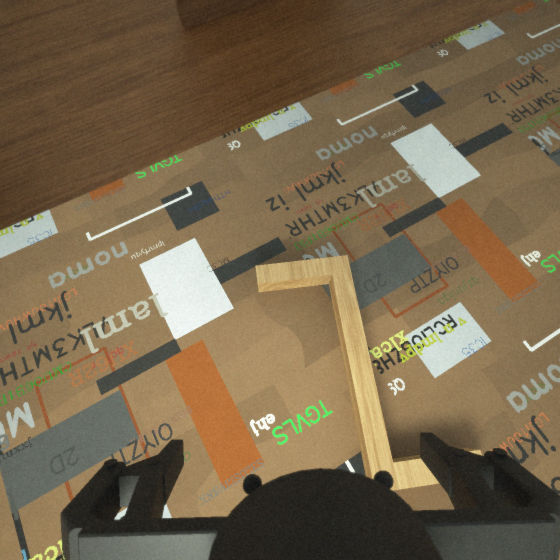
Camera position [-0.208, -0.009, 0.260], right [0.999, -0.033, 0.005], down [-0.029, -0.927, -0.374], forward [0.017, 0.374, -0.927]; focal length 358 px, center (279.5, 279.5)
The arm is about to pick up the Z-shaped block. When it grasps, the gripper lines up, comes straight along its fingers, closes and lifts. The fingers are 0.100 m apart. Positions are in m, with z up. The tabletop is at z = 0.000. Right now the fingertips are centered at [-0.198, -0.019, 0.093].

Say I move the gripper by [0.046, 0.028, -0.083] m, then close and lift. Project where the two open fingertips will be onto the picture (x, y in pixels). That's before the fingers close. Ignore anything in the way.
[285, 394] and [434, 390]

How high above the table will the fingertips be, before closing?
0.010 m

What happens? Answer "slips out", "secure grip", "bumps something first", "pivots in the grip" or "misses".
secure grip

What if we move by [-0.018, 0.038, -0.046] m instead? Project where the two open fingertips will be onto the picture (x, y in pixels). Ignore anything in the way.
[176, 375] and [349, 371]

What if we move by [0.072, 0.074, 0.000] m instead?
[338, 283] and [535, 279]

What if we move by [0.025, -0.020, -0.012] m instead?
[245, 500] and [475, 493]

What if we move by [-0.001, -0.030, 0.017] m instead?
[163, 552] and [450, 543]
